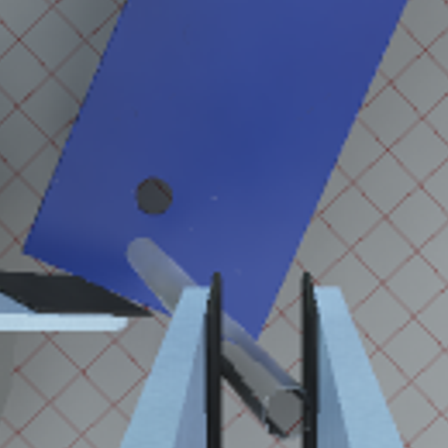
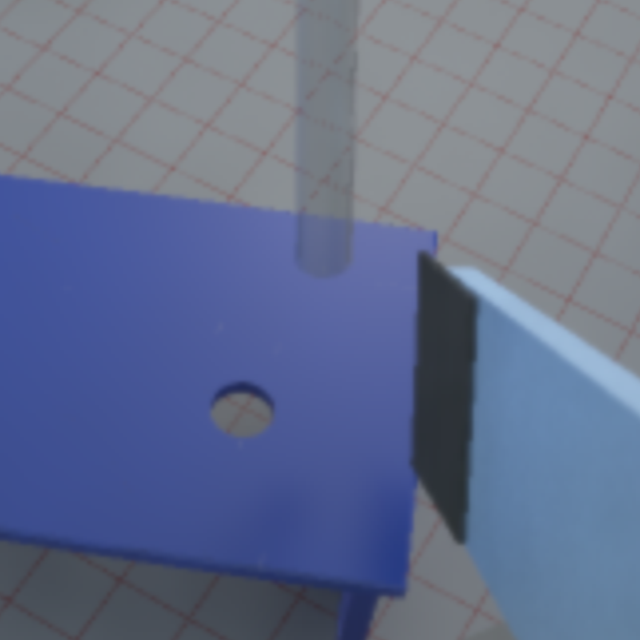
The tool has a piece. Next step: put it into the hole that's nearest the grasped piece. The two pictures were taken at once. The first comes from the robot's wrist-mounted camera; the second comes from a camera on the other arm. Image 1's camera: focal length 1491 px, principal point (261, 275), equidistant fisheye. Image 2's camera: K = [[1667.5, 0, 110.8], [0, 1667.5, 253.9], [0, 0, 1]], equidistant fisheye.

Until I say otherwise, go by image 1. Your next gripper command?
Swing the piece's back end 12 deg to the left, pivoting on its tip. Shift the piece 6.8 mm toward the top of the picture. Then slide it straight in.
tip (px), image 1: (142, 253)
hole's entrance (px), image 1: (153, 196)
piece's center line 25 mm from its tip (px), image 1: (163, 276)
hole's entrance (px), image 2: (242, 409)
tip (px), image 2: (323, 258)
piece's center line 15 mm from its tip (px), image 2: (325, 135)
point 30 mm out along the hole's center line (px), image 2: (258, 239)
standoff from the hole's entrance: 25.1 mm
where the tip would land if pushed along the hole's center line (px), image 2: (302, 397)
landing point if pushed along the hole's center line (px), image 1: (153, 233)
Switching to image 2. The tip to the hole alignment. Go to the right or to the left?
left
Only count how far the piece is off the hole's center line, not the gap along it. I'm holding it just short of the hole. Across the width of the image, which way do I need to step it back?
To the left.
